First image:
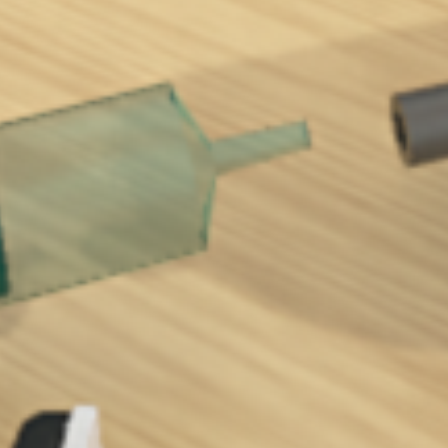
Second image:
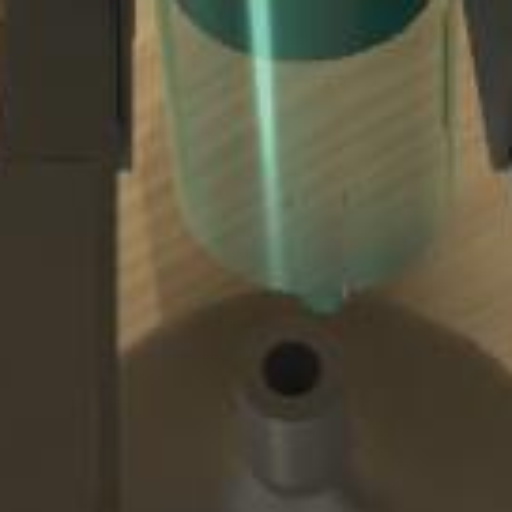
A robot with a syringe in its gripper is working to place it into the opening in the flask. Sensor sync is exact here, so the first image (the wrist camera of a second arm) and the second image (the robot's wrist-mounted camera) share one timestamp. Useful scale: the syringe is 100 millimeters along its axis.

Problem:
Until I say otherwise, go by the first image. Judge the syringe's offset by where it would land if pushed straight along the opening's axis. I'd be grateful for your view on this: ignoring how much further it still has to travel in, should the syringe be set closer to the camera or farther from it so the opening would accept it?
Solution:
closer
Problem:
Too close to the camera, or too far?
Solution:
Too far.
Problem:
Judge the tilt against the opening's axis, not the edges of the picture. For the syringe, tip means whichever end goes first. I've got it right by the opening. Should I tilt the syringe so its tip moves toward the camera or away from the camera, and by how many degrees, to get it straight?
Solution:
Tip away from the camera, 2°
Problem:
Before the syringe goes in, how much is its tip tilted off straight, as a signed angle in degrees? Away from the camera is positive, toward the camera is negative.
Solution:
-2°
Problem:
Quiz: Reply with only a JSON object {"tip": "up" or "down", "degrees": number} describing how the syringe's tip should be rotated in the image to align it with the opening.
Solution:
{"tip": "down", "degrees": 2}
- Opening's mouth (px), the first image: (400, 130)
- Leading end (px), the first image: (307, 133)
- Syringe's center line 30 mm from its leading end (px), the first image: (54, 199)
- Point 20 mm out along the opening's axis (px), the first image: (235, 167)
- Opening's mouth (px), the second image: (291, 368)
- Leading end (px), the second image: (323, 293)
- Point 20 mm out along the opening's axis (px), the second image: (280, 225)
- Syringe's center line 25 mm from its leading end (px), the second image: (310, 75)
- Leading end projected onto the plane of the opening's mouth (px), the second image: (327, 367)
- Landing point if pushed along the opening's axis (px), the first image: (393, 114)
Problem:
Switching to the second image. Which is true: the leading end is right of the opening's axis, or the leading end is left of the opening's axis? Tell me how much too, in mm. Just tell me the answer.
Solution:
Right, 3 mm
